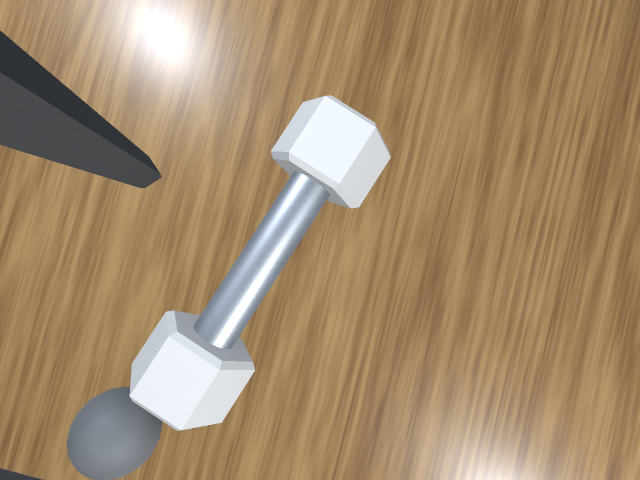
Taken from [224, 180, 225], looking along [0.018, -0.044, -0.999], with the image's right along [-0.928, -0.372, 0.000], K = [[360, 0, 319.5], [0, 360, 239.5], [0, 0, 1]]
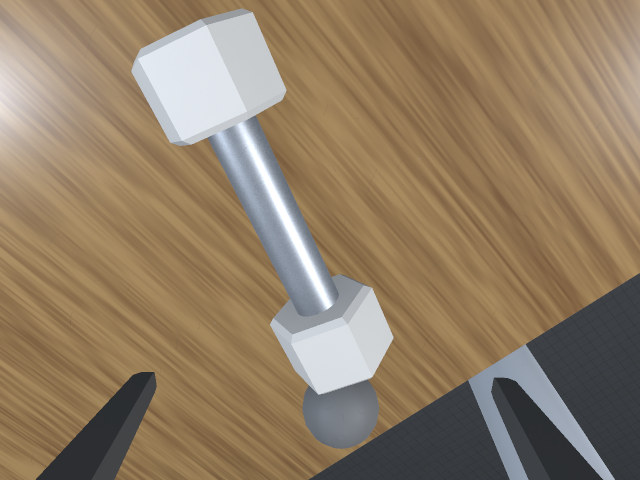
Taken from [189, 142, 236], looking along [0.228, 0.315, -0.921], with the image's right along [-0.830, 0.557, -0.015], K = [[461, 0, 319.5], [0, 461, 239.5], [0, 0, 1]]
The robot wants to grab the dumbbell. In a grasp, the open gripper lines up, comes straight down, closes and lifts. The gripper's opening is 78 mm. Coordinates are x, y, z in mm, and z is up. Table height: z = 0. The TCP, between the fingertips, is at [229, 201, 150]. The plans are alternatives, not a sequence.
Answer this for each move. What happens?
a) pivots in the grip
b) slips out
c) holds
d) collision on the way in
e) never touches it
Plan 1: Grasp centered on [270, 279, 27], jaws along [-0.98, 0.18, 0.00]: b
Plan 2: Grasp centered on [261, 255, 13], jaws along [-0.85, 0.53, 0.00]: a
